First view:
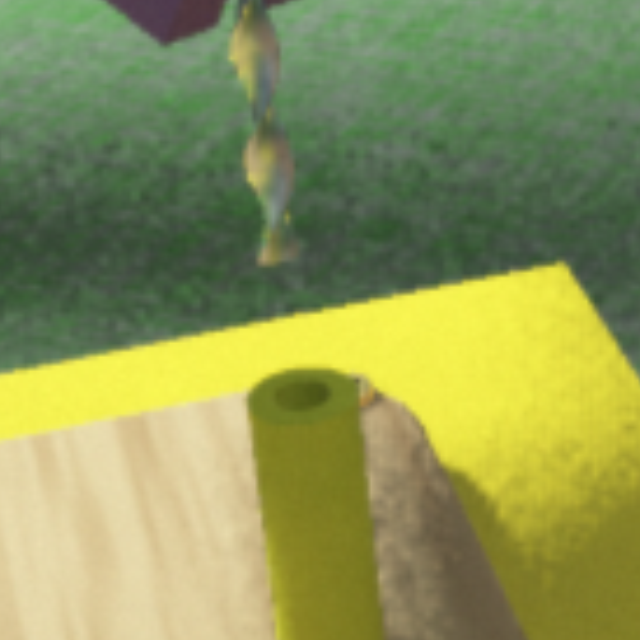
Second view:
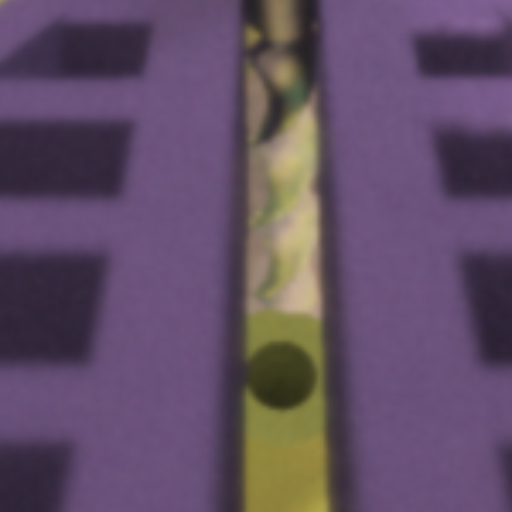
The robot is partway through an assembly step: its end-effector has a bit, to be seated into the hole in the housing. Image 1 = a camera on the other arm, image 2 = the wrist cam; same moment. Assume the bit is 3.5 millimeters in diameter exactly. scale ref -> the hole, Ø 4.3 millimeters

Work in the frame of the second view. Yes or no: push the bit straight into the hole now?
Yes. It's lined up and straight, so guide it straight in.
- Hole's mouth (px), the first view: [302, 395]
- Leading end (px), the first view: [280, 256]
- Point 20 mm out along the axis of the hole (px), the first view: [274, 159]
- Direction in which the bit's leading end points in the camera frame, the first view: [0.07, 0.90, 0.44]
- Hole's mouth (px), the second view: [281, 375]
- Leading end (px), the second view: [283, 297]
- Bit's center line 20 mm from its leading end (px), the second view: [281, 128]
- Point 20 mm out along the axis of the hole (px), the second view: [279, 224]
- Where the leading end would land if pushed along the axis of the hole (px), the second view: [284, 382]
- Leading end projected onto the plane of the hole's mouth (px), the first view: [296, 394]
